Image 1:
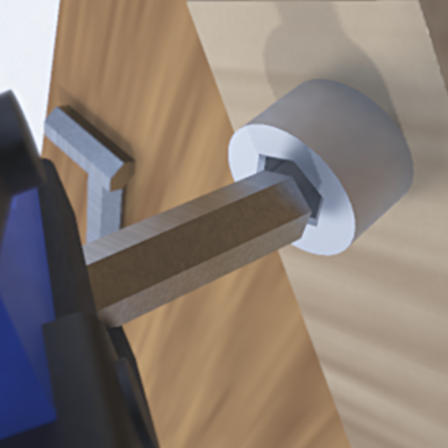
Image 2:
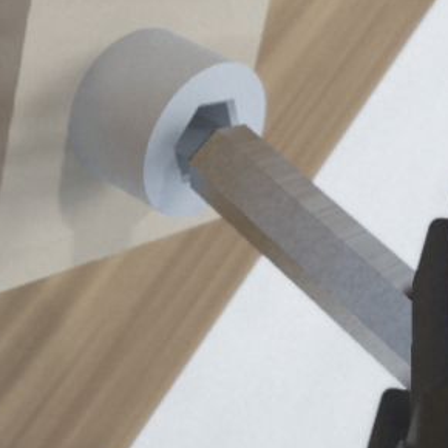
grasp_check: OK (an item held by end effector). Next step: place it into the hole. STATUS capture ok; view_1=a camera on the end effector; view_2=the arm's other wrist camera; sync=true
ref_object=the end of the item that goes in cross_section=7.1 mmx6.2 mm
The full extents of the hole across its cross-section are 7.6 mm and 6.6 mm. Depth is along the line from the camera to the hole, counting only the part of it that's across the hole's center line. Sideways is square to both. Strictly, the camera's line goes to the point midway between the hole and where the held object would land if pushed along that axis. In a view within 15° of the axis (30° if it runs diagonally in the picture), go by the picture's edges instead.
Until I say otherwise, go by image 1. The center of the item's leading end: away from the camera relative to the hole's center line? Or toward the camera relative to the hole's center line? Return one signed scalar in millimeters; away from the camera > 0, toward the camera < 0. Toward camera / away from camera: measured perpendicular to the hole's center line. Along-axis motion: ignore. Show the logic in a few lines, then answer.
Image 1: tip at (285, 202), hole at (287, 189)
Image 2: tip at (214, 152), hole at (208, 140)
Let g be the gap along the axis, d the offset away from image 1's camera, and s the offset downward in image 1
s ≈ 0.7 mm
In image 1 it looks 1.0 mm out along the axis: 0.82 g + 0.57 d = 1.0
In image 2 it looks 0.7 mm across the axis (down is positive): -0.9 d - 0.43 s = 0.7
Solving: g = 2.0 mm, d = -1.1 mm
Answer: -1.1
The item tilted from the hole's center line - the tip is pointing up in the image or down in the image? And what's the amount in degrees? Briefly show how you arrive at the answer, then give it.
Tip at (285, 202)
20 mm back along its center line: (124, 274)
If it were straight, that would be at (139, 324)
The difference has a component of 47.0 px up in the image
At about 12.28 px/mm, that's 47.0 / 12.28 = 3.8 mm
Its rear end leans asin(3.8 / 20) = 11° that way, so its tip points down in the image
Answer: Down, 11 degrees
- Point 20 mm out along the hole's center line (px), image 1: (145, 306)
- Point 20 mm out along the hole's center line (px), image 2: (390, 234)
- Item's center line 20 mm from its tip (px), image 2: (381, 301)
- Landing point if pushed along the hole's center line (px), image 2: (197, 143)
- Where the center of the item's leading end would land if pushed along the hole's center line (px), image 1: (297, 191)
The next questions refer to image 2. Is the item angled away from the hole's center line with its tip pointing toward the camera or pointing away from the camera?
Toward
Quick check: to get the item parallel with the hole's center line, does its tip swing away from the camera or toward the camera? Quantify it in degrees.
Away, 7 degrees
